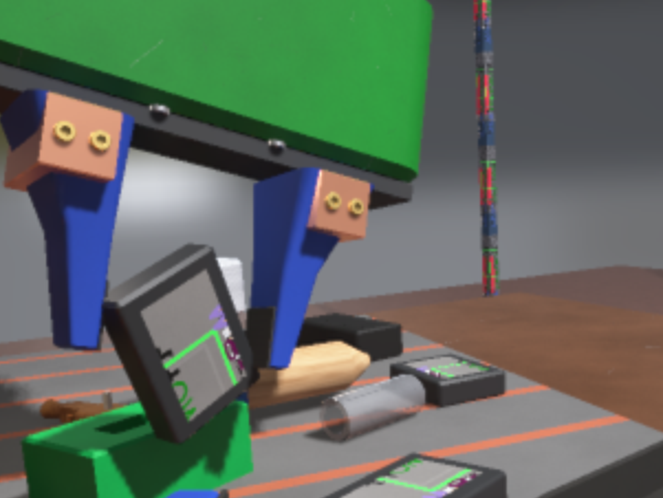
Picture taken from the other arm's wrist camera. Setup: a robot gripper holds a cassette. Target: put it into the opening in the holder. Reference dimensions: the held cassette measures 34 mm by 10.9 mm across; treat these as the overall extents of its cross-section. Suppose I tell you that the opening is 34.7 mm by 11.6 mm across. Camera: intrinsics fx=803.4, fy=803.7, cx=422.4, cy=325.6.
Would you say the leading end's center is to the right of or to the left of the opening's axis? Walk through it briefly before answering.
Leading end at (211, 408), opening at (151, 416)
Gap along the axis ≈ 6.0 mm
Pushed straight in, it lands at (213, 428)
Its miss has a component of 60.0 px right
Scale that way ≈ 3.49 px/mm
Offset = 60.0 / 3.49 = 17.2 mm
=> right

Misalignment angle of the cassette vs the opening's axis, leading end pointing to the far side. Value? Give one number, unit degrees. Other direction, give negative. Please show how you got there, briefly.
If it were straight, the cassette would be seen about 75° from end-on
It's seen about 60° from end-on
Its rear end leans 75 - 60 = 15° to the near side, so its leading end points to the far side
=> 15

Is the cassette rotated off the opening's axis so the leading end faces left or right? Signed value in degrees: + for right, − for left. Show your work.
Leading end at (211, 408)
30 mm back along its center line: (174, 319)
If it were straight, that would be at (201, 306)
The difference has a component of 28.8 px left
At about 3.76 px/mm, that's 28.8 / 3.76 = 7.7 mm
Its rear end leans asin(7.7 / 30) = 15° that way, so its leading end points right
=> 15

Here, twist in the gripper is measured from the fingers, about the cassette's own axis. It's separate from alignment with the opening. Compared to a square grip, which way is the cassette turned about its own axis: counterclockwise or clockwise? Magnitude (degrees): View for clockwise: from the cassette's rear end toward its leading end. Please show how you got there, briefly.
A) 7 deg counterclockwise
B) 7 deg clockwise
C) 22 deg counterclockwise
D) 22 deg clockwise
Across its leading end, its midline runs from (170, 441) to (248, 378)
Square in the fingers, that would run from (160, 435) to (259, 383)
So it's rolled about 22° counterclockwise
=> C

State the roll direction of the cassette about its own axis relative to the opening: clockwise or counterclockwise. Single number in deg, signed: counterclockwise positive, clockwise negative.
-2

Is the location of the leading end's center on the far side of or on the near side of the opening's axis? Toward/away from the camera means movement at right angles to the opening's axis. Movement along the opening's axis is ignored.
near side
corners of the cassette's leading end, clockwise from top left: (161, 438), (239, 376), (258, 380), (180, 444)
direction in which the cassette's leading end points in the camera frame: [0.21, 0.85, 0.48]
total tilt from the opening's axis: 21 deg
